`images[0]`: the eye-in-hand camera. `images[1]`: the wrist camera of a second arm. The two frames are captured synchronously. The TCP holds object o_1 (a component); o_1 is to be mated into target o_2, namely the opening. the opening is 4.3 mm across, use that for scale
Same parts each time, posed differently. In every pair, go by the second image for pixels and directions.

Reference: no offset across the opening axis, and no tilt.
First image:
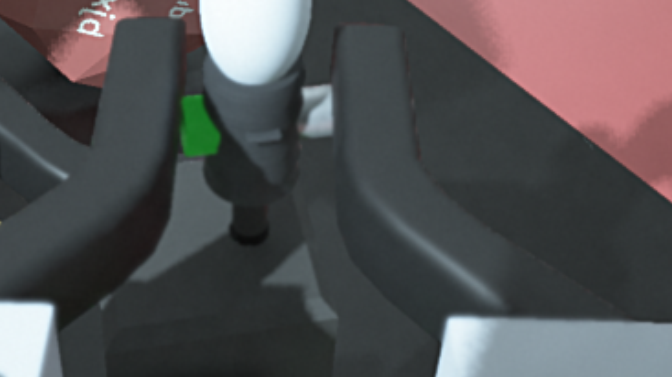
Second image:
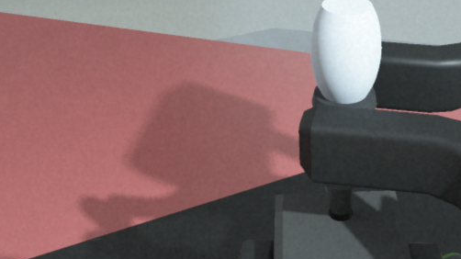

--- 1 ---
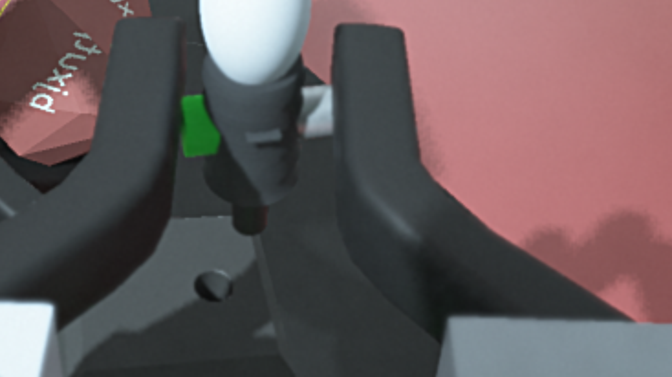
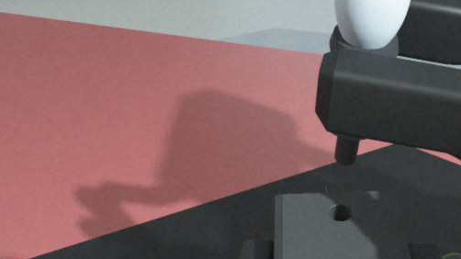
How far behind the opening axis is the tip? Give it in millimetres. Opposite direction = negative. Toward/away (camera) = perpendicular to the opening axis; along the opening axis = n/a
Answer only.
3
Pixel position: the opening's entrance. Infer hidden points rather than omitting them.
(340, 212)
